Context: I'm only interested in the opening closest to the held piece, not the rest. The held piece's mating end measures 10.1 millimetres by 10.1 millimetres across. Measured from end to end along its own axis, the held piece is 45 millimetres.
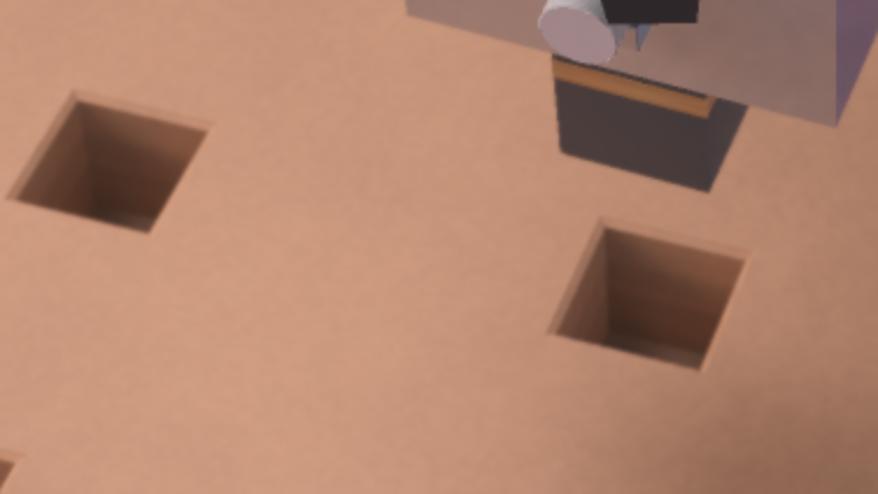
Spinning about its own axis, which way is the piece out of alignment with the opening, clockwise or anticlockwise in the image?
It's out clockwise.
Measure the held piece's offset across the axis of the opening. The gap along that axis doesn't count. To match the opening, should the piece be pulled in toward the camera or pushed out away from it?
Pushed out
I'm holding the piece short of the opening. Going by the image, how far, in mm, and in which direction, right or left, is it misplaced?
1 mm, right
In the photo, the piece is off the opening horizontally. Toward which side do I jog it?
The left side
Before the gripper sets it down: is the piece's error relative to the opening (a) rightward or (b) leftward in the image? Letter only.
a
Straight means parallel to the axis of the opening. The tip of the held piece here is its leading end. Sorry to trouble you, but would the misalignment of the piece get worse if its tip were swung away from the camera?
Yes
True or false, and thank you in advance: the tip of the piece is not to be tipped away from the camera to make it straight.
True
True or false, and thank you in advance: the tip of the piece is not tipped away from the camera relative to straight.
False
